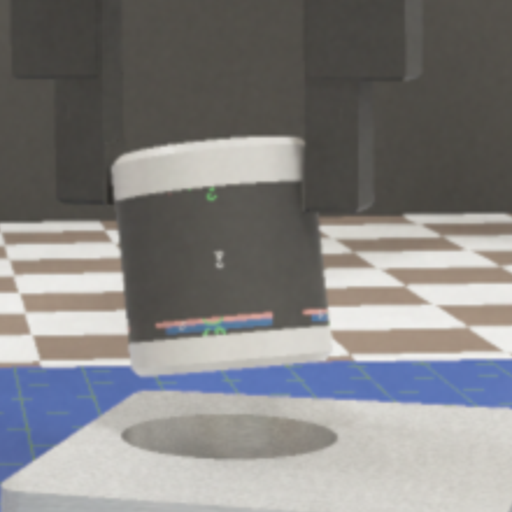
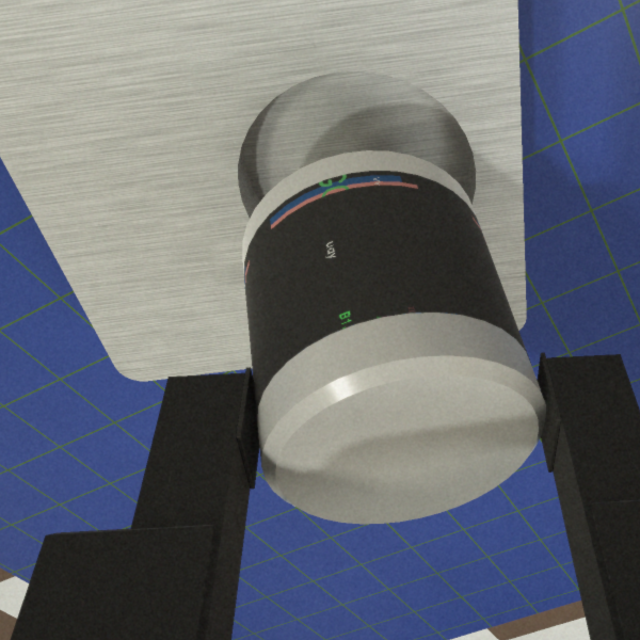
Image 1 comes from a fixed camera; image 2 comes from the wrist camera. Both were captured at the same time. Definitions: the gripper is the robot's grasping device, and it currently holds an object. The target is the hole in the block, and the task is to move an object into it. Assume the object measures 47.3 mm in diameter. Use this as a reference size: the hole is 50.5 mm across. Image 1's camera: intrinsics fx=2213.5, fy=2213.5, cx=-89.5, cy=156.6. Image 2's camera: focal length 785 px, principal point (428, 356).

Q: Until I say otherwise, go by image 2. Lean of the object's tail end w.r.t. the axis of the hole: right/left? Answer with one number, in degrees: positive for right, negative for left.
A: 8.8

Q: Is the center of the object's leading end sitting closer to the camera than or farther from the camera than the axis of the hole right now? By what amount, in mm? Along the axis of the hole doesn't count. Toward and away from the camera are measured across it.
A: farther, 4 mm

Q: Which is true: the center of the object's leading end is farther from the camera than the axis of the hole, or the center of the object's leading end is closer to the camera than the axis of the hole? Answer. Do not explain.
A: farther

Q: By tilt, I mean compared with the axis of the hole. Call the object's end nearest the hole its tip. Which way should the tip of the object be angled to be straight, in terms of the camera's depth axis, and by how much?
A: Away from the camera, 7.1°

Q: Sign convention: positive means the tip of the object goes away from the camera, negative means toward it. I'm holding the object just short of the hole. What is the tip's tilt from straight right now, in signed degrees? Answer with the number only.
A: -7.1

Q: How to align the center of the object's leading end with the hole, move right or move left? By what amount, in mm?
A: 0 mm
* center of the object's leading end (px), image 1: (232, 368)
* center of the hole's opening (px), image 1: (228, 435)
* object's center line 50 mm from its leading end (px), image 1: (210, 157)
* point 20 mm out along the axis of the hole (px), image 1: (228, 351)
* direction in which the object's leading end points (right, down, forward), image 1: [0.09, 0.99, -0.10]
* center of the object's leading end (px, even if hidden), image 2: (360, 241)
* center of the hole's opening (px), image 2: (358, 186)
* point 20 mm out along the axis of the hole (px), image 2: (358, 240)
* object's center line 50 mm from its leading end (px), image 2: (407, 448)
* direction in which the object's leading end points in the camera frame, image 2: [-0.21, -0.77, 0.61]
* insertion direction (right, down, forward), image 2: [-0.06, -0.69, 0.72]
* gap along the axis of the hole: 15 mm
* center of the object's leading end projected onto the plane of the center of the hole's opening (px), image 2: (360, 200)
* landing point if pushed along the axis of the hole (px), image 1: (232, 432)

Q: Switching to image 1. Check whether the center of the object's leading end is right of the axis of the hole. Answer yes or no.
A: yes

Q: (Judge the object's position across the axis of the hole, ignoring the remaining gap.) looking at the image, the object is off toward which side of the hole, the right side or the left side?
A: the right side
